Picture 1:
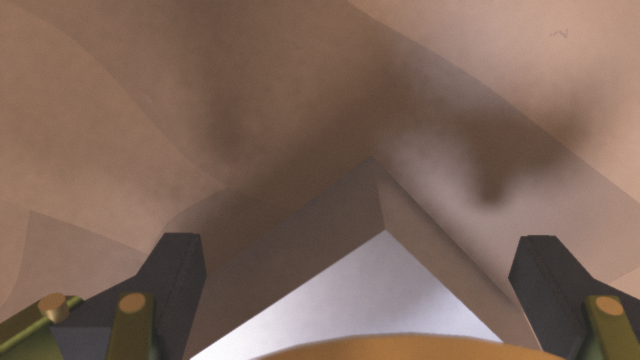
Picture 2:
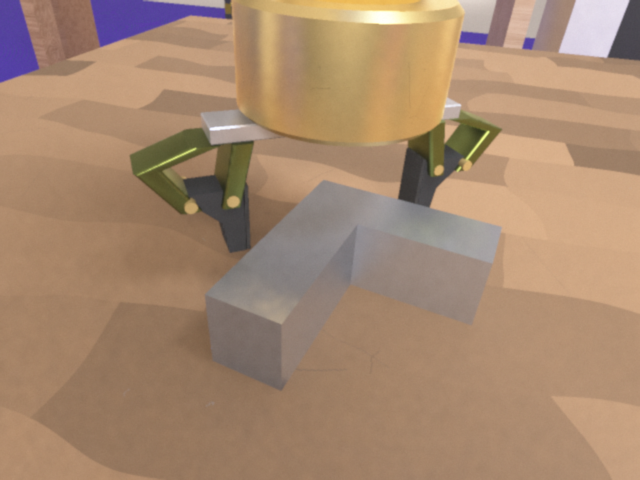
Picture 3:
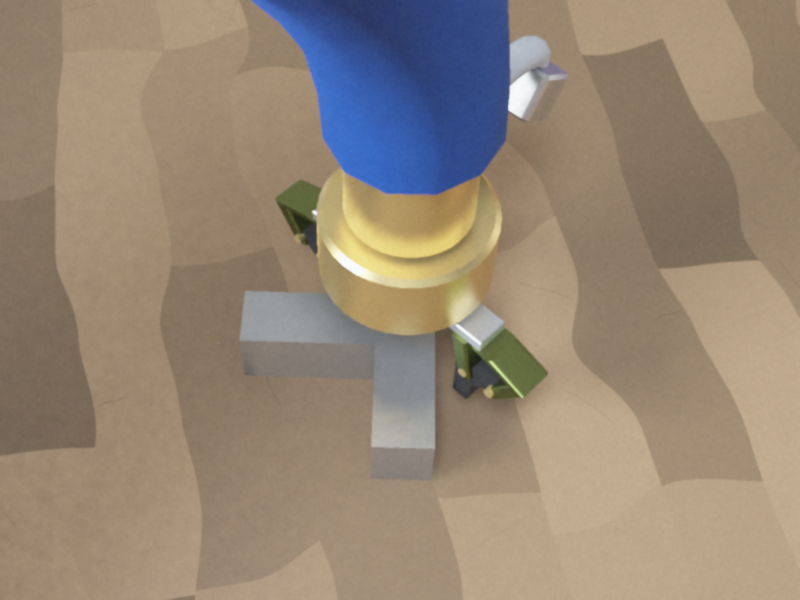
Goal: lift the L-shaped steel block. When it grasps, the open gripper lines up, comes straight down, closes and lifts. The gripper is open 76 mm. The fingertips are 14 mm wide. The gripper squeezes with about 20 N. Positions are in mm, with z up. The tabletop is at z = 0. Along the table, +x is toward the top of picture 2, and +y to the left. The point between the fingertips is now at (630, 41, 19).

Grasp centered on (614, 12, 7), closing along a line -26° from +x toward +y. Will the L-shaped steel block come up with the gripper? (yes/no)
yes
